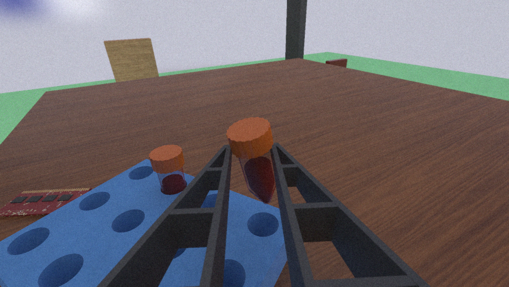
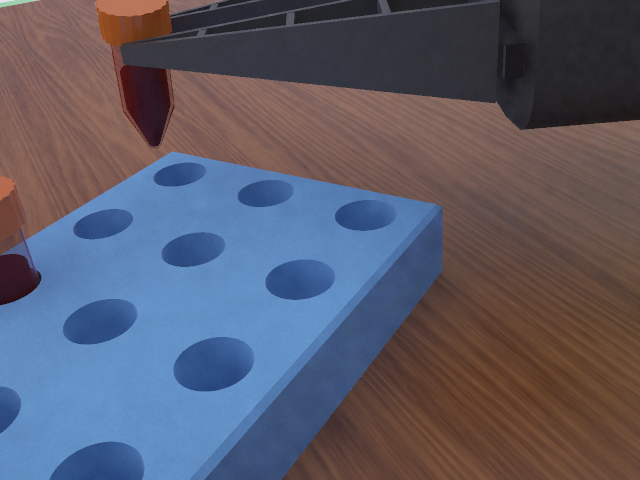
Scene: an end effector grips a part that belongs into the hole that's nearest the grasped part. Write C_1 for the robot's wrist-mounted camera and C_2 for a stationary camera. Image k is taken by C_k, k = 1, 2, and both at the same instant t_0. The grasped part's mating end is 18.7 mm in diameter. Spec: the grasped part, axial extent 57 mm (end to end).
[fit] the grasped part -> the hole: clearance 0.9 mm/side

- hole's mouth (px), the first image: (262,223)
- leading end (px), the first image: (266,201)
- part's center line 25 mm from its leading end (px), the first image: (259,173)
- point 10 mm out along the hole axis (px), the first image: (262,212)
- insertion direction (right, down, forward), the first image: [0.03, 0.88, 0.48]
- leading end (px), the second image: (155,145)
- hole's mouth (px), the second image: (179,174)
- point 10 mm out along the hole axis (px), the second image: (174,150)
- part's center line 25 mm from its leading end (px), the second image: (145,86)
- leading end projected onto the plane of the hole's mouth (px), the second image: (161,172)
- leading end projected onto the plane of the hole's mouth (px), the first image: (266,214)

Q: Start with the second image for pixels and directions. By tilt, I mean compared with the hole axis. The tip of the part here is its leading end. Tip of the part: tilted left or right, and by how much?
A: Left by 3°

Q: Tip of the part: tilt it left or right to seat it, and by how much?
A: Right by 3°

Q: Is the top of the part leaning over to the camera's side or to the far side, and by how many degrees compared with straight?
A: To the camera's side, 11 degrees.

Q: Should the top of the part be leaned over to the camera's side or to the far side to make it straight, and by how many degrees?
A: To the far side, 11 degrees.

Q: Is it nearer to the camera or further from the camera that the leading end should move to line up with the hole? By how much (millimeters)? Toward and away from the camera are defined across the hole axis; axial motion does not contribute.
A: 5.1 mm nearer

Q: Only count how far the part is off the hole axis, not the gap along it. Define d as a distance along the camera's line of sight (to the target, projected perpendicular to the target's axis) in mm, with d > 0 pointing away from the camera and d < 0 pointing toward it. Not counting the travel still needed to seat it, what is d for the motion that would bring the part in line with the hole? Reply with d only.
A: -5.1

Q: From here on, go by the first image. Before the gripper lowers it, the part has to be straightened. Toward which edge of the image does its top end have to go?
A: Right

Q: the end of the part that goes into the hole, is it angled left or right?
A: right
